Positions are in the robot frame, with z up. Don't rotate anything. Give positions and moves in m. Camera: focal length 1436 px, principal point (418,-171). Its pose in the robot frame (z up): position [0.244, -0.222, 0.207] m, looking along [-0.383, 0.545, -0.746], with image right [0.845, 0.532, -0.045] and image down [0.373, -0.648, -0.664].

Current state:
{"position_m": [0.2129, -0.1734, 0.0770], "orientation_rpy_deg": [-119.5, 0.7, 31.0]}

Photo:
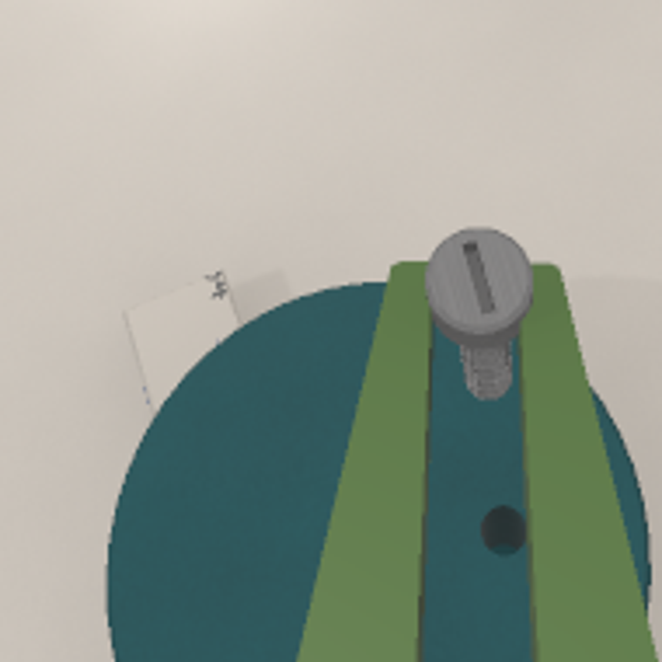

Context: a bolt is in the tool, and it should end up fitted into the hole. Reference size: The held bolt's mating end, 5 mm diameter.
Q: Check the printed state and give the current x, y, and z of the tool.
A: [0.2129, -0.1734, 0.0770]

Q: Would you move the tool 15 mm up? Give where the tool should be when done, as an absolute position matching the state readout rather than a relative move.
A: [0.2129, -0.1734, 0.0920]
